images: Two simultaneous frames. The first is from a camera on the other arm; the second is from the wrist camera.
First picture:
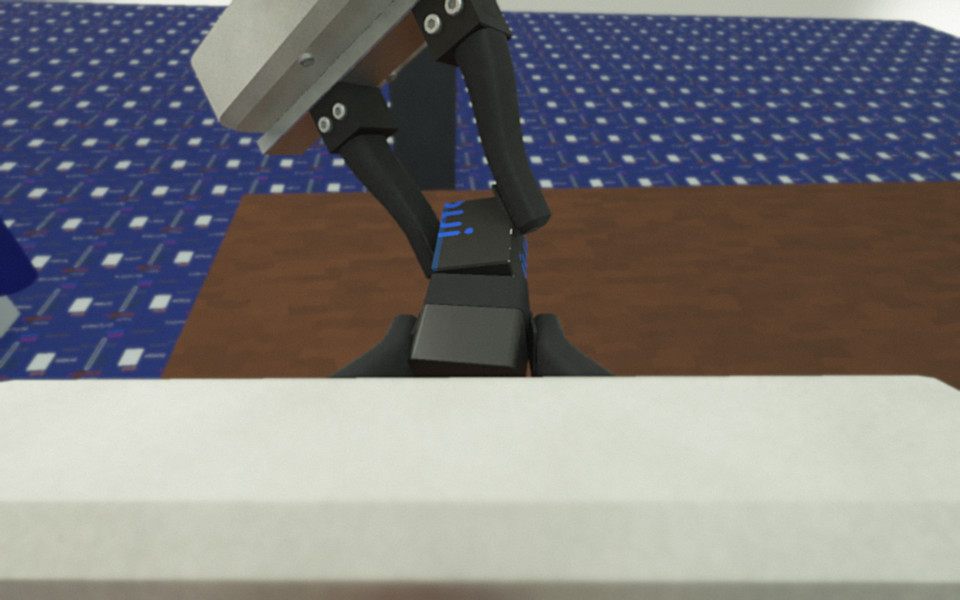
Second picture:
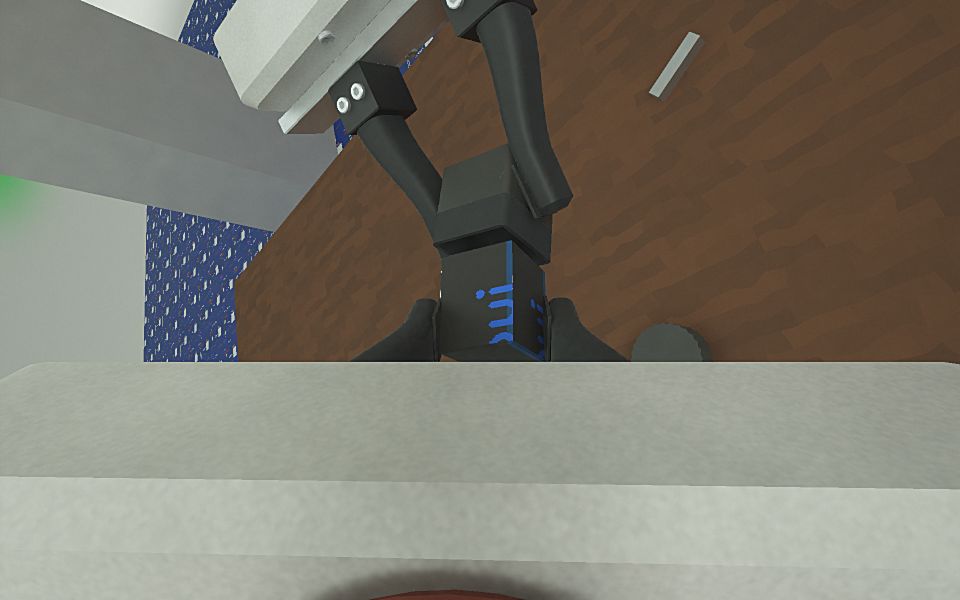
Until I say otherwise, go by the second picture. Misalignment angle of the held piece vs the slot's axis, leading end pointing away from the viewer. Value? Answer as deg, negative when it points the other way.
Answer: 1

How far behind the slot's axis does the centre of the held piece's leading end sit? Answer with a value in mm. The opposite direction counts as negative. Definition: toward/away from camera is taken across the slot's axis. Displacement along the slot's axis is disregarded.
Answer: -1.7

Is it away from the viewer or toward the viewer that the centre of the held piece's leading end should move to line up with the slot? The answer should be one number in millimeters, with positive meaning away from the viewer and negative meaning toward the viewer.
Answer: 1.7

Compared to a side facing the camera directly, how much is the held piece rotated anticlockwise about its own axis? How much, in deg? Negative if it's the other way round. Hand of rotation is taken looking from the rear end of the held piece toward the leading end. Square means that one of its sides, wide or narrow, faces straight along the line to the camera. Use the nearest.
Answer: 28

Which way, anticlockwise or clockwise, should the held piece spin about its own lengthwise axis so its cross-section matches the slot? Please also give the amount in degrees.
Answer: 7° anticlockwise

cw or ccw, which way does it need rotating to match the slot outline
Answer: ccw

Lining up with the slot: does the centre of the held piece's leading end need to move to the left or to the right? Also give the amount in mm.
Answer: 1.0 mm left

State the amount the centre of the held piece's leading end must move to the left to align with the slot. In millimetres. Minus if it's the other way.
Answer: 1.0

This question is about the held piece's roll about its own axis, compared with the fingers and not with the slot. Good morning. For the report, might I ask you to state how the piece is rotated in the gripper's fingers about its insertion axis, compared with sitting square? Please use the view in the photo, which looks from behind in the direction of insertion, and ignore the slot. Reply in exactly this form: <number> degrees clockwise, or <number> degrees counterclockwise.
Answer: 26 degrees counterclockwise

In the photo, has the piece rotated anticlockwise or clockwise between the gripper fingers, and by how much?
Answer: It has rotated 26° anticlockwise between the fingers.
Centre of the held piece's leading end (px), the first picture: (479, 291)
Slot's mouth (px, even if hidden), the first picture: (483, 304)
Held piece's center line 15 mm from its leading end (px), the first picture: (483, 255)
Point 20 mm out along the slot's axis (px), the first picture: (493, 253)
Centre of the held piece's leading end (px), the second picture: (494, 263)
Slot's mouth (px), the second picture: (492, 253)
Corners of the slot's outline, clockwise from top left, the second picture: (436, 244), (502, 226), (546, 262), (483, 275)
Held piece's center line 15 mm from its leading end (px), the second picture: (494, 310)
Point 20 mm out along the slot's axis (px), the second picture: (486, 314)
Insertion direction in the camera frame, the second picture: [0.10, -0.93, 0.36]
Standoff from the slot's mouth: 4.1 mm
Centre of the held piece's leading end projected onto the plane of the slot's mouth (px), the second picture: (495, 251)
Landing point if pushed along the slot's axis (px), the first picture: (477, 302)

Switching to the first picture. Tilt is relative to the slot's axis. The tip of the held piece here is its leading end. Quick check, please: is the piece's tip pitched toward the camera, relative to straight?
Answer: Yes

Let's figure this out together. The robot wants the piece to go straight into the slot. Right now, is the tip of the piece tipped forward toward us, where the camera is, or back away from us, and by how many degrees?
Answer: Forward toward us, 3 degrees.
